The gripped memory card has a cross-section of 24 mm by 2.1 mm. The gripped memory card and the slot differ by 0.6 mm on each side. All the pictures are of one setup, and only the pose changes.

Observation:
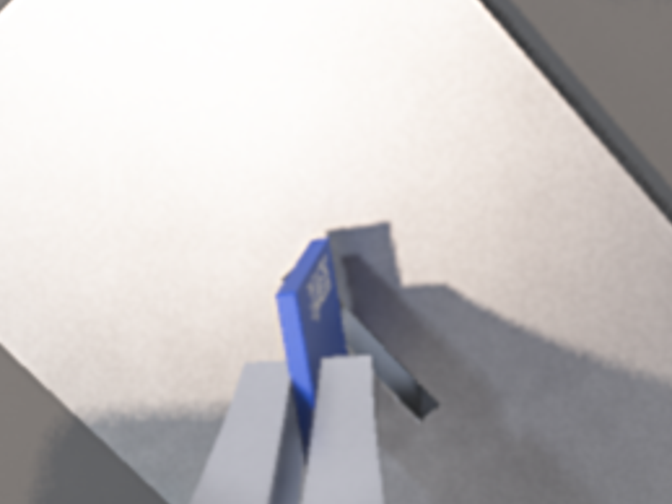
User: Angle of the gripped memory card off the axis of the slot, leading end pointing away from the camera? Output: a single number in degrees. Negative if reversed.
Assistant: 4
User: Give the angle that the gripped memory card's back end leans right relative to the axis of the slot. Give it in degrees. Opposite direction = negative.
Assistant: -2
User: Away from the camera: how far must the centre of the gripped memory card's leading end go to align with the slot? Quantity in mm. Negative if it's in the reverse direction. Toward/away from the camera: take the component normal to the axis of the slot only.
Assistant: 2.5
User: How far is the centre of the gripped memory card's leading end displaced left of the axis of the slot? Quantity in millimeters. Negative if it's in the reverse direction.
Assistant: 3.3
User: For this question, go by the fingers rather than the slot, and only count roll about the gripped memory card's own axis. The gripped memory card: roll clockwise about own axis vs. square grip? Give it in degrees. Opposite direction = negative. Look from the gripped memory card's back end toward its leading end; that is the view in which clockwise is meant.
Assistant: -5
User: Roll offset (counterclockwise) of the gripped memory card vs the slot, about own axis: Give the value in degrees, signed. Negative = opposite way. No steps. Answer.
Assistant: -34
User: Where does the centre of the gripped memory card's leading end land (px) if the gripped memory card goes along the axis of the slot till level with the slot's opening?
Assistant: (340, 319)
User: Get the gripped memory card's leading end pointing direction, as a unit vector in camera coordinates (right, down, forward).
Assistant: [0.02, -0.27, 0.96]
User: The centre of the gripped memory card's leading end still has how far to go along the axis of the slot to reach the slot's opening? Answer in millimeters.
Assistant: 6.5 mm

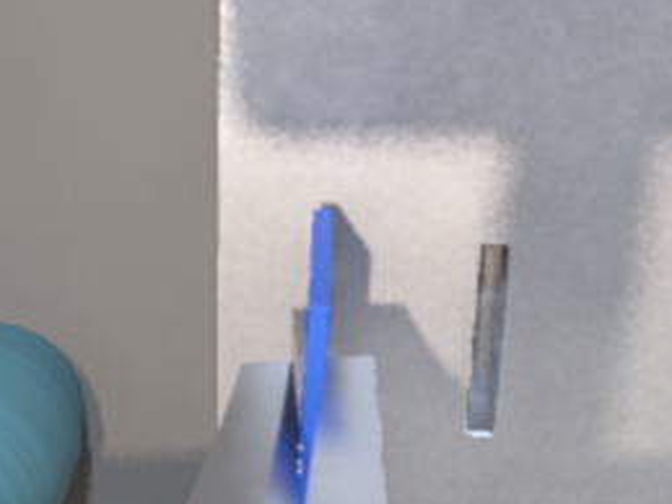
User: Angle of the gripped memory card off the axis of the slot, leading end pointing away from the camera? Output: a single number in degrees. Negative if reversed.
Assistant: -1
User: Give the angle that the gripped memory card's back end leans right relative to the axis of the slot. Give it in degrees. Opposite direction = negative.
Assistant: 3
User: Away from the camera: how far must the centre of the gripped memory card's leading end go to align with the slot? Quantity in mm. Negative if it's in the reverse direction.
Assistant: 6.3
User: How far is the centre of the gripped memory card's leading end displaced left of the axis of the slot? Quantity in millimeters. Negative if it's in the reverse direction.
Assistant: 21.1
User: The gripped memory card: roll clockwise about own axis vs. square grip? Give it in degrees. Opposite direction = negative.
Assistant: 8
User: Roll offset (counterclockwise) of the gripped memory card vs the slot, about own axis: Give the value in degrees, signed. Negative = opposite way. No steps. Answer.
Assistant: -2
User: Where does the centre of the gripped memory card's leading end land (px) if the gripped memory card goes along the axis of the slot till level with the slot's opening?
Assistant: (319, 287)
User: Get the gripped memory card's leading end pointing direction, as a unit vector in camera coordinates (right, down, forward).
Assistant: [-0.07, -0.42, 0.91]
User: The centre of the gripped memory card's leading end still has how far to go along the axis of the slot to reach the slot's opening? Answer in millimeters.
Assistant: 6.4 mm

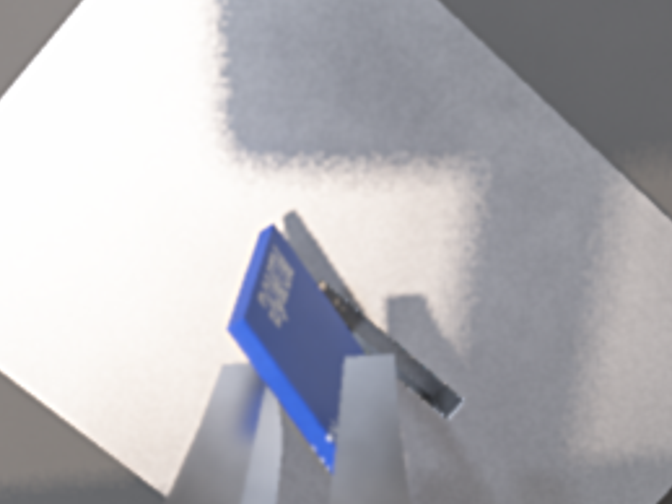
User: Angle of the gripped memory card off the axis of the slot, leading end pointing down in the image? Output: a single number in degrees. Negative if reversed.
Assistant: -10
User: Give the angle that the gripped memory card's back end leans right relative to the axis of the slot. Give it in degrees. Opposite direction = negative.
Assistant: -9
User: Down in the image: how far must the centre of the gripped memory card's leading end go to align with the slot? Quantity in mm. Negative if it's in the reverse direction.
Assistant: 9.4
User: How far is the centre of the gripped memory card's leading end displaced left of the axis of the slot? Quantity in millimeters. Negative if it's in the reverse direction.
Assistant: 9.6
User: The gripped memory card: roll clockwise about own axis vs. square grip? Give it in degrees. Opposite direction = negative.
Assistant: -29
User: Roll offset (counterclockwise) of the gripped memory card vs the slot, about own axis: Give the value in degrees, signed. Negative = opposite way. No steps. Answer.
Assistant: -15
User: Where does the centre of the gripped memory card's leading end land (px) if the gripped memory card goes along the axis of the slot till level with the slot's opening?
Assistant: (312, 283)
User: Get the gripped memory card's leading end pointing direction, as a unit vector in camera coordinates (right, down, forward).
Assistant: [-0.02, -0.41, 0.91]
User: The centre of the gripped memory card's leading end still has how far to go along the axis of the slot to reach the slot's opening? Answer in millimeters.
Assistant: Can't tell exactly from nearly end-on: roughly 1 to 22 mm. A look from the side would settle it.

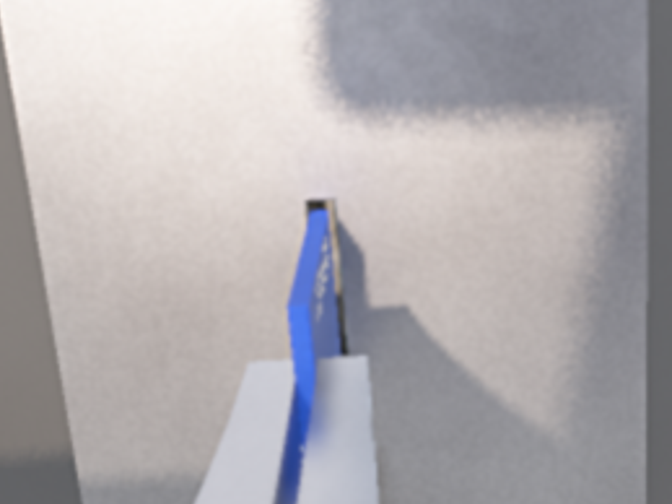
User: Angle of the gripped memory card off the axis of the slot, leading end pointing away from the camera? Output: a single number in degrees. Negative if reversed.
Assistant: 0
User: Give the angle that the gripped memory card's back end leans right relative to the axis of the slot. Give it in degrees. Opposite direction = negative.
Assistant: 0
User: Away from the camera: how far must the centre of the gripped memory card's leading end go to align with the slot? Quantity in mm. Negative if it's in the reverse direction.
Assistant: 0.0
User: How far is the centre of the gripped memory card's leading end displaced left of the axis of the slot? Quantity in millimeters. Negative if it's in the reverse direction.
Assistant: 0.0
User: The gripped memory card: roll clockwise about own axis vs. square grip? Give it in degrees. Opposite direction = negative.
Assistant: 0
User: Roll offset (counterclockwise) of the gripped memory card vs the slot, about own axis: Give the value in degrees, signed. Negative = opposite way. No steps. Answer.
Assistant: 0
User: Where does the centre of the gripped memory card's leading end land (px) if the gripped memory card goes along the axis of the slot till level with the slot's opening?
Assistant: (328, 301)
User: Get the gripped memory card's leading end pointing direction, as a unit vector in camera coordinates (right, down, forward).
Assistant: [-0.02, -0.41, 0.91]
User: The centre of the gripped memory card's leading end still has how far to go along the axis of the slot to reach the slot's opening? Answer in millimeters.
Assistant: 1.9 mm

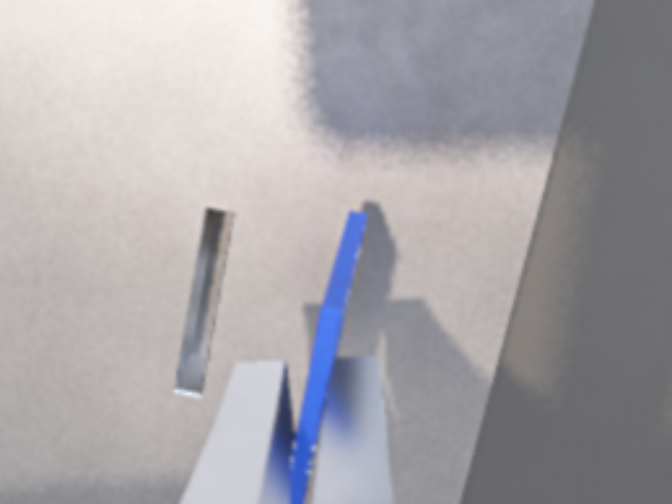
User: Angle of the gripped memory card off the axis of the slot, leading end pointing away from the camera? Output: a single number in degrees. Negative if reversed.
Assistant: -1
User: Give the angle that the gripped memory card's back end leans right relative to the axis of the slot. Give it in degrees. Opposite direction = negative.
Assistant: -1
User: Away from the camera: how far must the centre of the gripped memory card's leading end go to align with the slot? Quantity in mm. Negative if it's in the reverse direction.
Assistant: 9.8
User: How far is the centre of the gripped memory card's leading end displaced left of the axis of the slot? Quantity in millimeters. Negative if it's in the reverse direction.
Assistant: -15.8
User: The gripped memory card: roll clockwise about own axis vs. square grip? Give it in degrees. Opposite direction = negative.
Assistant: 15
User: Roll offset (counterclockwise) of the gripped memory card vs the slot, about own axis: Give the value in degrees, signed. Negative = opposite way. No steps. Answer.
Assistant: 1
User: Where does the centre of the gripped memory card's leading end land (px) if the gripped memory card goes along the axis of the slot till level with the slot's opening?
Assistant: (345, 274)
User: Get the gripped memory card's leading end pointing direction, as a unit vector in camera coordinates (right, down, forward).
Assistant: [0.02, -0.41, 0.91]
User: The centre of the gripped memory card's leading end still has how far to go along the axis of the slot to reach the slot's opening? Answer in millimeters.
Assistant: 11.1 mm

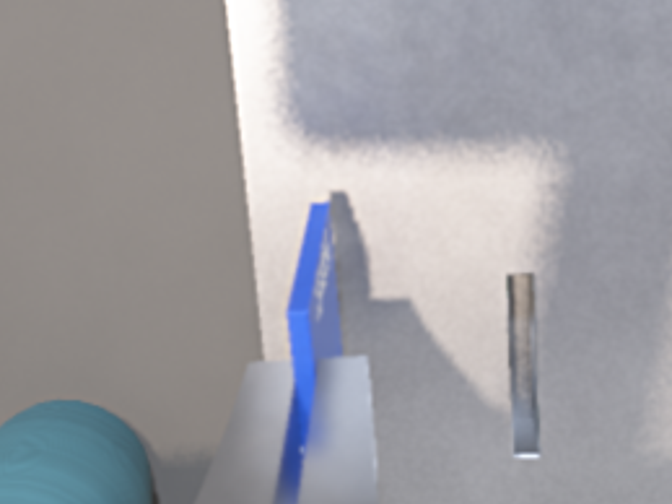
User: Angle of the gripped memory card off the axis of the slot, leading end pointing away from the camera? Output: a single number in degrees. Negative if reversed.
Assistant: -5
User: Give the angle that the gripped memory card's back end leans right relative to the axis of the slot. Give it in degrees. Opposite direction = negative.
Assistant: 0
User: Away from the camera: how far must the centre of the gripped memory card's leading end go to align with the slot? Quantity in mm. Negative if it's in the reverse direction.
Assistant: 13.8
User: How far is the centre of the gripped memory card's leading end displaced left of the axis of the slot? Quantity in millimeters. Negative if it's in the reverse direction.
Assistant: 24.2
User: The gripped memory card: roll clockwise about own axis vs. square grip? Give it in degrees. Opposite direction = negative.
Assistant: 0
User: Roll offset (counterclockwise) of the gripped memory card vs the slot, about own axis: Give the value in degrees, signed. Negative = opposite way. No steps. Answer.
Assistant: 0
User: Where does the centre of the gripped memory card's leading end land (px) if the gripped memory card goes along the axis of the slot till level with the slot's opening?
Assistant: (335, 266)
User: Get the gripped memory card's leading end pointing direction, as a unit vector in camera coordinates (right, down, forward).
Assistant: [-0.01, -0.45, 0.89]
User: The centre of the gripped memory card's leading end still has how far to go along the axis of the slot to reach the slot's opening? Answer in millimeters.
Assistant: 12.8 mm

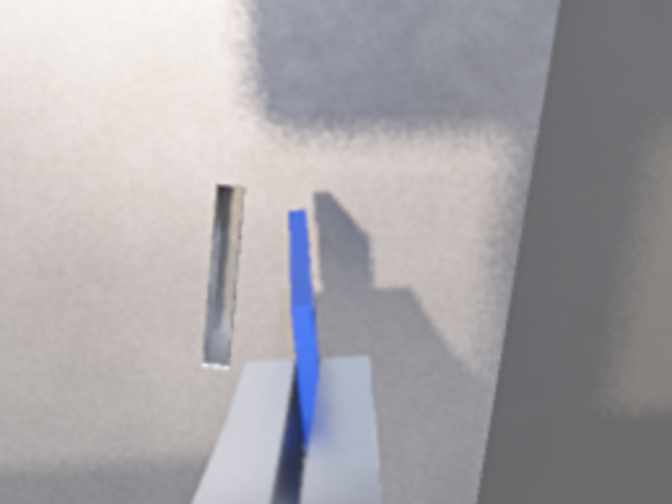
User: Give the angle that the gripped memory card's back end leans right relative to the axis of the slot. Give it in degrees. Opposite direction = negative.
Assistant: 3
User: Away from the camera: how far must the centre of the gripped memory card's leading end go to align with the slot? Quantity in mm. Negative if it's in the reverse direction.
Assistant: 6.3
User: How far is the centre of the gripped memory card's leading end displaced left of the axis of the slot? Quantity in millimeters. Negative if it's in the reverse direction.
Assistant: -10.9
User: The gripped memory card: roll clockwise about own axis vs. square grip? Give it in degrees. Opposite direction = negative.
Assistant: 0
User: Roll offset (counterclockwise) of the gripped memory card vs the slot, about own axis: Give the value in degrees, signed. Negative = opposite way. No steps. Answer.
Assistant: 11
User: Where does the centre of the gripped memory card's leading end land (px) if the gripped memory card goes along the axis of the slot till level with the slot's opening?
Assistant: (312, 251)
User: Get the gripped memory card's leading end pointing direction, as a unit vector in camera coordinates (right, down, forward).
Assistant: [-0.11, -0.41, 0.90]
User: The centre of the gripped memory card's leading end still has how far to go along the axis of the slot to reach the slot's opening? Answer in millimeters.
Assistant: 20.5 mm

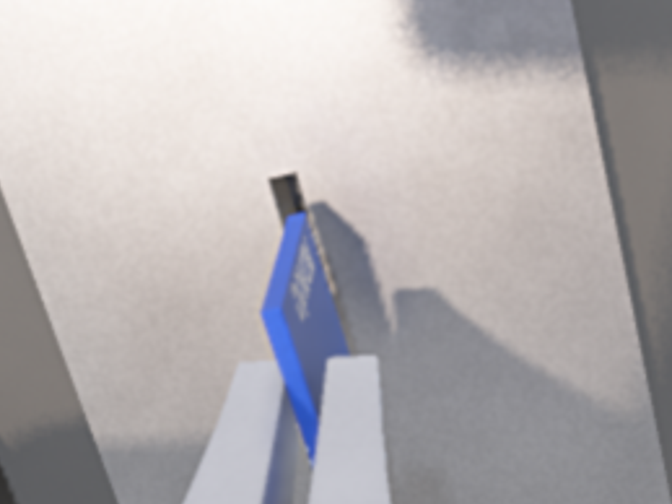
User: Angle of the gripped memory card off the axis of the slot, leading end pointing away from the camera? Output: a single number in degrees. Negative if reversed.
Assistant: 0
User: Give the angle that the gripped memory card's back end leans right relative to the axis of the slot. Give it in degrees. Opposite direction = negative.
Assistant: 0
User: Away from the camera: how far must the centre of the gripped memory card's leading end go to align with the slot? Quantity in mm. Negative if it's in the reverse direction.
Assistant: -0.5
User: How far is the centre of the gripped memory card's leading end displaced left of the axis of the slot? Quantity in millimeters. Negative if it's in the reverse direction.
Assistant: -2.8
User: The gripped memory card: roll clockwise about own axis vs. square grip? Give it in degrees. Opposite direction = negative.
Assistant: -12
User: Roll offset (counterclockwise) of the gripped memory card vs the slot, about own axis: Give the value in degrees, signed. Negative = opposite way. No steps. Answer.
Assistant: 1
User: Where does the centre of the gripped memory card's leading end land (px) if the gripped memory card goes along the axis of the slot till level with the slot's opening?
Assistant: (331, 279)
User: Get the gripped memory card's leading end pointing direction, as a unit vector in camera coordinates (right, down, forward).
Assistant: [-0.02, -0.41, 0.91]
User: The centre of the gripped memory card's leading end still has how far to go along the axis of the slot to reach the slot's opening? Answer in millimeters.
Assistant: 9.9 mm
